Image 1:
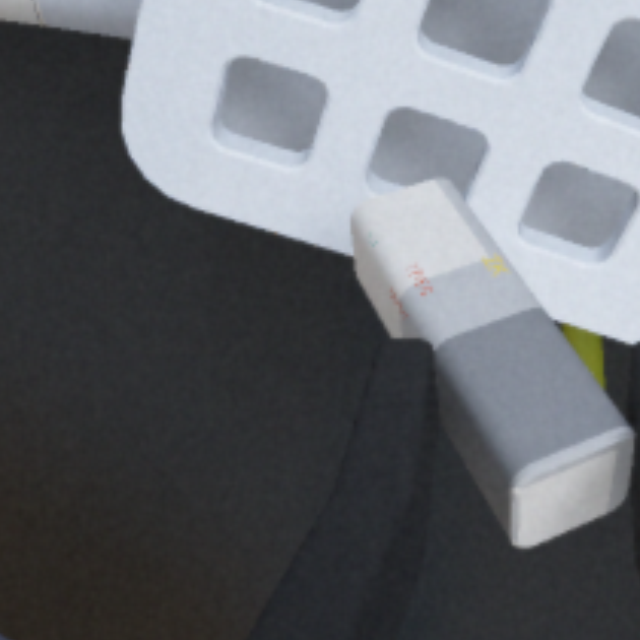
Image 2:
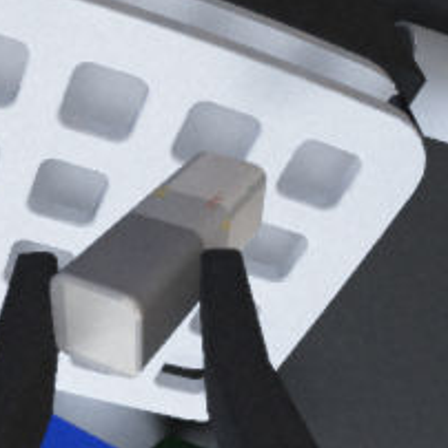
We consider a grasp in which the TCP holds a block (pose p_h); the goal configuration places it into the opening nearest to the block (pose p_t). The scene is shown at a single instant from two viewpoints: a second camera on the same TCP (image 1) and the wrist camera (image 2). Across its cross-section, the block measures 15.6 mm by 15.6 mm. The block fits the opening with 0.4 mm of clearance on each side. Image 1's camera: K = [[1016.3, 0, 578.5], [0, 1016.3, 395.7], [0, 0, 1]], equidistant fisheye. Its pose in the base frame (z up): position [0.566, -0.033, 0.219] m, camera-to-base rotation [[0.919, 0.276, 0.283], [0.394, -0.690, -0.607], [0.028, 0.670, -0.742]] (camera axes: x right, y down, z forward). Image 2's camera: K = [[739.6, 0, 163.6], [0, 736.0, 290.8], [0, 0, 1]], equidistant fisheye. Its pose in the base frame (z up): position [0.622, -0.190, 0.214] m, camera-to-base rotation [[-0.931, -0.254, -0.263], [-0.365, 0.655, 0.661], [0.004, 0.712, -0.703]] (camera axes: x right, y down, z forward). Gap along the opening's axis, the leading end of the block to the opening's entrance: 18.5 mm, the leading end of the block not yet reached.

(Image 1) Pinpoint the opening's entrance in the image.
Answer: (424, 165)
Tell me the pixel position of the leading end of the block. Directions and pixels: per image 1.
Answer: (403, 229)
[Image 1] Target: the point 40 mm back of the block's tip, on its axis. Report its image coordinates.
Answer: (535, 433)
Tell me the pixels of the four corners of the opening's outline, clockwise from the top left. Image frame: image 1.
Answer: (390, 104), (492, 138), (456, 222), (359, 191)
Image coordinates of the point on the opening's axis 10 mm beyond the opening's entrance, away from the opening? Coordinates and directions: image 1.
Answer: (418, 197)
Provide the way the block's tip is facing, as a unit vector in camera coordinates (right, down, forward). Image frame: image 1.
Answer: [-0.49, -0.69, 0.53]
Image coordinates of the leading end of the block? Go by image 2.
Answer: (228, 191)
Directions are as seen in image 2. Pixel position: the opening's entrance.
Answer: (216, 139)
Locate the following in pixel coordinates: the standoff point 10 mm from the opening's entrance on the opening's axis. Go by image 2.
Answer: (219, 166)
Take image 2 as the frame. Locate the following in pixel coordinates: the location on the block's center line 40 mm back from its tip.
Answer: (125, 296)
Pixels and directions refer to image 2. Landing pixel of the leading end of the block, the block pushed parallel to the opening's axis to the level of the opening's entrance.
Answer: (222, 139)
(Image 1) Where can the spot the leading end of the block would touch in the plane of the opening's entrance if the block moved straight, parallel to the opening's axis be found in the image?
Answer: (416, 165)
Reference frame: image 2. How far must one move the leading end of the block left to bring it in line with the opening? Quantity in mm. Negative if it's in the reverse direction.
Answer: 1
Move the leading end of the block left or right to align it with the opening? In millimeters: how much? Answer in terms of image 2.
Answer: Left, 1 mm
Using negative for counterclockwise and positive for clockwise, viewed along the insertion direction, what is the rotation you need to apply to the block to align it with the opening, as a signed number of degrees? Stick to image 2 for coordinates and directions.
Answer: +22°
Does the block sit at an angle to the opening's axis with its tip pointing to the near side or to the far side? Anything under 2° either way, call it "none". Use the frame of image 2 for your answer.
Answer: Far side
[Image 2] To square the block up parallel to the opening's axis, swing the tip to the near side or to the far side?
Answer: Near side
